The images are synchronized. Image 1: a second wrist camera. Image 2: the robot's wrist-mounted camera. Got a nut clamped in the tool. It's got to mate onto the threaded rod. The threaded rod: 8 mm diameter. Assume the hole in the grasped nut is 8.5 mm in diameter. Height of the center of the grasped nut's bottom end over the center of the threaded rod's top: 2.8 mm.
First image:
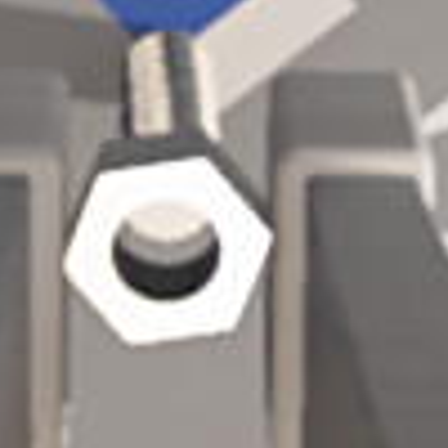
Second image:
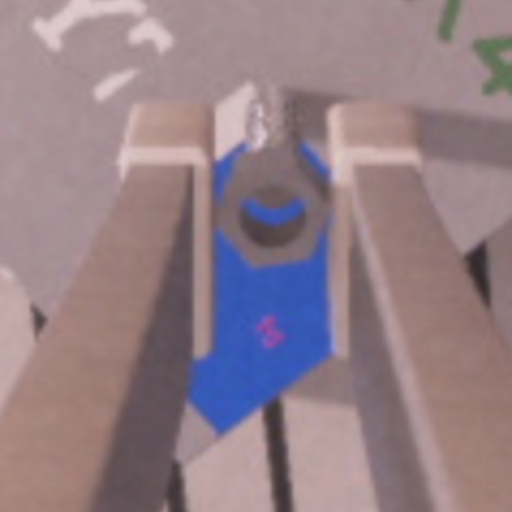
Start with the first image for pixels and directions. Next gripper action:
It's lined up and straight, so guide it straight on.
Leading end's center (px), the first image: (166, 210)
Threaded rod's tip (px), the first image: (166, 194)
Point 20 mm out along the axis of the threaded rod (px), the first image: (166, 322)
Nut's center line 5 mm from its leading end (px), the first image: (166, 240)
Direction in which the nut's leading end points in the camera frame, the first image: [-0.01, -0.19, 0.98]
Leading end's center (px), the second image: (272, 192)
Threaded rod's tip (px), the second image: (272, 183)
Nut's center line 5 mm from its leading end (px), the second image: (272, 210)
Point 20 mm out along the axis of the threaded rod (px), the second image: (272, 258)
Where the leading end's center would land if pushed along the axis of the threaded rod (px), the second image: (272, 183)
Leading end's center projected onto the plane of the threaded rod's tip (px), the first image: (166, 194)
